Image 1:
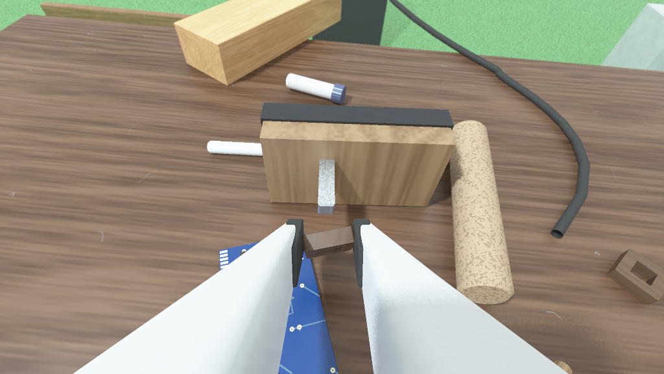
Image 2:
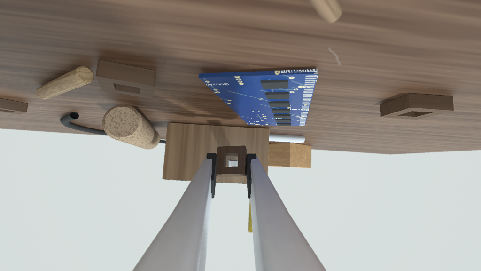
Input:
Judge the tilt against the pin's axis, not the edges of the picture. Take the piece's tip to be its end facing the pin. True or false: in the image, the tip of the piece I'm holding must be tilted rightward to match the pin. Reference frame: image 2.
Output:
False
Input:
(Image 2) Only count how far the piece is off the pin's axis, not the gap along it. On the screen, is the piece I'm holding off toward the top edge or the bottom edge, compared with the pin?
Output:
top
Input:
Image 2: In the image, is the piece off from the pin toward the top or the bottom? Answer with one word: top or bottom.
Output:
top
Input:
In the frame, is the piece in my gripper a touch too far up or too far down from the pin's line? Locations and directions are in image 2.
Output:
up
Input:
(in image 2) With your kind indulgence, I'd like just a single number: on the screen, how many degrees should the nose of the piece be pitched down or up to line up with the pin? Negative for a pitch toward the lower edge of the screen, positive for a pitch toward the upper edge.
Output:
+19.0°
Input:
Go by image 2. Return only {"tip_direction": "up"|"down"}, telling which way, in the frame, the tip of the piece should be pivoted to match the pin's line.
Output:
{"tip_direction": "up"}
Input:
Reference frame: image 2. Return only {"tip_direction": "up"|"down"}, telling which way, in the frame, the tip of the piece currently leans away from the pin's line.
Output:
{"tip_direction": "down"}
